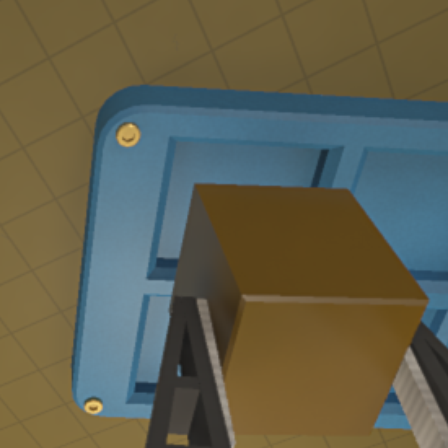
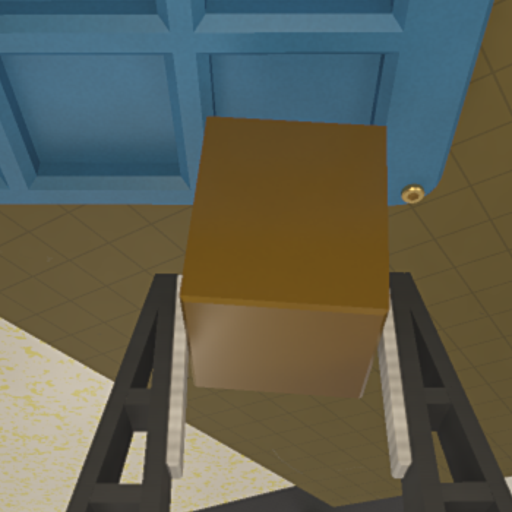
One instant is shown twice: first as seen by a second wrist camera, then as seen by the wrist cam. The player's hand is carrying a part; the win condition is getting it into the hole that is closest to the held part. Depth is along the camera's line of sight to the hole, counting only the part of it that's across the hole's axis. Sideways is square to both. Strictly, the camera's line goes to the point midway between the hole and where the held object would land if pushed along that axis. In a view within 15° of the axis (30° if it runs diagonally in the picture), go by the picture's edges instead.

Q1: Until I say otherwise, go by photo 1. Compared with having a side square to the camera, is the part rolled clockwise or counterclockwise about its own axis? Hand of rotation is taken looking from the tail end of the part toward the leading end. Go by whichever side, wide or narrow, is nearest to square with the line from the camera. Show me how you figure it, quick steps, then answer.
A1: Across its leading end, its midline runs from x=183, y=248 to x=322, y=252
Square to the camera, that would run from x=187, y=281 to x=321, y=218
So it's rolled about 33° clockwise
Final answer: clockwise
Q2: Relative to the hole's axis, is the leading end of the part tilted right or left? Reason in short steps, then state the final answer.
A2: Leading end at x=253, y=250
30 mm back along its center line: x=300, y=350
If it were straight, that would be at x=289, y=353
The difference has a component of 12.4 px right
At about 6.3 px/mm, that's 12.4 / 6.3 = 2.0 mm
Its tail end leans asin(2.0 / 30) = 4° that way, so its leading end points left
Final answer: left
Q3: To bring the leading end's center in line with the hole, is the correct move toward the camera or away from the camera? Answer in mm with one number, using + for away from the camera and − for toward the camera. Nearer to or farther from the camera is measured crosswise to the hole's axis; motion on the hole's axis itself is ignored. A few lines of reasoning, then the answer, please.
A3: Photo 1: leading end at x=253, y=250, hole at x=239, y=216
Photo 2: leading end at x=292, y=178, hole at x=293, y=128
Let g be the gap along the axis, d the offset away from photo 1's camera, and s the offset to the right in photo 1
s ≈ 0.4 mm
In photo 1 it looks 7.1 mm out along the axis: 0.56 g + 0.83 d = 7.1
In photo 2 it looks 8.6 mm out along the axis: 0.69 g - 0.66 d + 0.3 s = 8.6
Solving: g = 12.4 mm, d = 0.2 mm
Final answer: -0.2
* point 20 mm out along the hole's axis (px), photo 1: x=258, y=273
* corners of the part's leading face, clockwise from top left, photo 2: x=211, y=116, x=381, y=125, x=360, y=230, x=218, y=221
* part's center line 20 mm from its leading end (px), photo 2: x=285, y=270
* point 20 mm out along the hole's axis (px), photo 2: x=295, y=210
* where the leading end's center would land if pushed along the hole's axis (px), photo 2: x=291, y=128
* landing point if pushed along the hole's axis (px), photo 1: x=241, y=216
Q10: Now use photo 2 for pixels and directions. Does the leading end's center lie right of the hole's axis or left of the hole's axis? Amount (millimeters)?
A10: left, 0.4 mm
